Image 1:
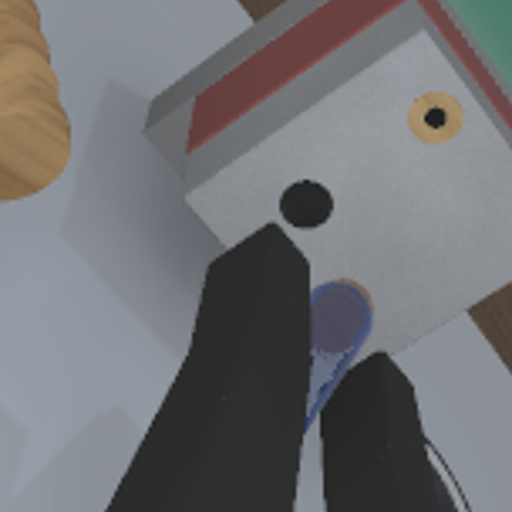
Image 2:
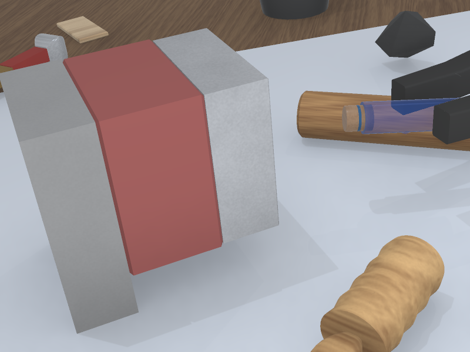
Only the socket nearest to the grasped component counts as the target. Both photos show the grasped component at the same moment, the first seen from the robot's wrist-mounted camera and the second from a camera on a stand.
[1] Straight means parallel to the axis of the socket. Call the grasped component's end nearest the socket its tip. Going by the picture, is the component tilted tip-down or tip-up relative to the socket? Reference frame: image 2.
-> tip-up

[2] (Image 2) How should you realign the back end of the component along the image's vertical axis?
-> Tilt it up

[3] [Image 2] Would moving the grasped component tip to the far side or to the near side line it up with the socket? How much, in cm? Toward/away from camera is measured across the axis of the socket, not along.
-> 0.1 cm to the near side

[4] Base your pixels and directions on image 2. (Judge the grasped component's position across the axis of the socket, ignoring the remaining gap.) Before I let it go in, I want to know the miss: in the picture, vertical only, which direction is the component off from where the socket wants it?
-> Up

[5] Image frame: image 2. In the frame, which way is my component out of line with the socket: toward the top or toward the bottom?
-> top

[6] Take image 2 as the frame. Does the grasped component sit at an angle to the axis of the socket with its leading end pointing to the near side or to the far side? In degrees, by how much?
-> 15° to the far side

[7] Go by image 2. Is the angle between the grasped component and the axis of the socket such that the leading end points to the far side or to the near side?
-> far side

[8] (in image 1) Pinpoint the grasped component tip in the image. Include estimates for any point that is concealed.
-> [345, 306]

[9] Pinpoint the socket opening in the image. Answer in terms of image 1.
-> [306, 205]

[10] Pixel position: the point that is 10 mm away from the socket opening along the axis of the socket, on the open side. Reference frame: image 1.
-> [307, 231]

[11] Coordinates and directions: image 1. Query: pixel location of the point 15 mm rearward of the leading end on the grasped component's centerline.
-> [322, 336]

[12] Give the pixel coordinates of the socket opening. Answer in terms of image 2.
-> [257, 161]

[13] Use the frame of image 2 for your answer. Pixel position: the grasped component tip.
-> [344, 118]

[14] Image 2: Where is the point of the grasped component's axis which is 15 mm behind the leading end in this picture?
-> [387, 116]

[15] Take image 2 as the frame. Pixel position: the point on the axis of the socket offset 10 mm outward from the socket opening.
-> [285, 152]

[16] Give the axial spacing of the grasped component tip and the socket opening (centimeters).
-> 3.5

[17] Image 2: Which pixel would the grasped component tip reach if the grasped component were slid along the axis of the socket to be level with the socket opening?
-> [252, 145]

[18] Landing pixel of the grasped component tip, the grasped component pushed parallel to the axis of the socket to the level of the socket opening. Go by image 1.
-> [337, 206]
